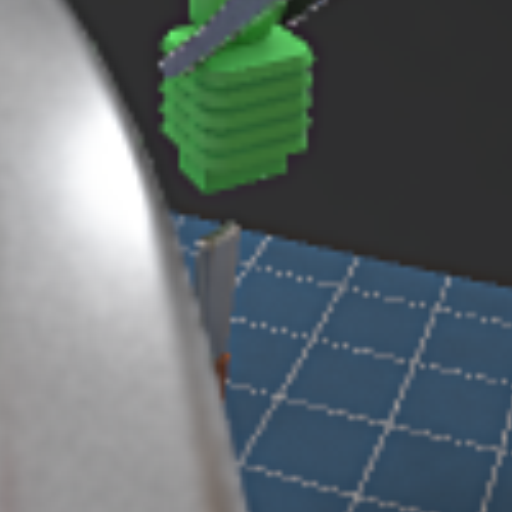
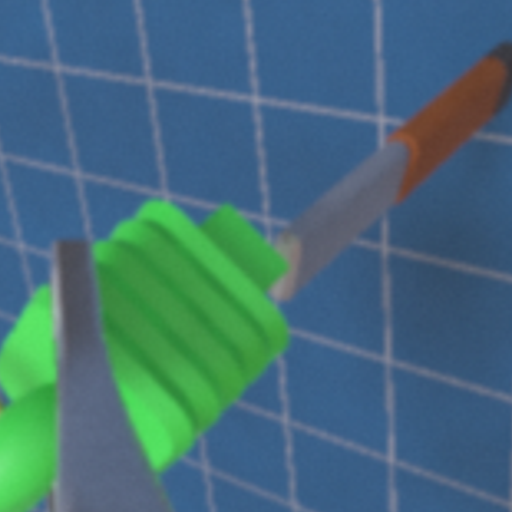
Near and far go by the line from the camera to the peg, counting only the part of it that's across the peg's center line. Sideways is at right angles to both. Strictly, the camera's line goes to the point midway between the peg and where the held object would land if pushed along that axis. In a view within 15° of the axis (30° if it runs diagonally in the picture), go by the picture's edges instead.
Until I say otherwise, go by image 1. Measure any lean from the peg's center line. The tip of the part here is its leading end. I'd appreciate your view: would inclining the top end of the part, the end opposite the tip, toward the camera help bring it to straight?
No
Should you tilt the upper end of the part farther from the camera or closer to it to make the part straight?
farther
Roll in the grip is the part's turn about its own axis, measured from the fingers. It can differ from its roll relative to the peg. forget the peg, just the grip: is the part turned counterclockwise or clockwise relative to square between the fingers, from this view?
clockwise
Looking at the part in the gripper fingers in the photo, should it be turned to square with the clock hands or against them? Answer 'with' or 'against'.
against
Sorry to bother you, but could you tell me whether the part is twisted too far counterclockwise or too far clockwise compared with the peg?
Clockwise
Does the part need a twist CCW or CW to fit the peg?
It needs a 24.8° twist CCW.
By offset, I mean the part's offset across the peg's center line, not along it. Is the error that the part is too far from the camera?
Yes
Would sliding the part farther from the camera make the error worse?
Yes
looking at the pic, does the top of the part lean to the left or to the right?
left
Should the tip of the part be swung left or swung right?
It should be swung left.
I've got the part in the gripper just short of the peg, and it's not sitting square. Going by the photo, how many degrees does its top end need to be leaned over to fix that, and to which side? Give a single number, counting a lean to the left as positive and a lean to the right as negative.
-2.5°
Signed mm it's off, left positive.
-1.9 mm
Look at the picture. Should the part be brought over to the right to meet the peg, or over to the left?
left
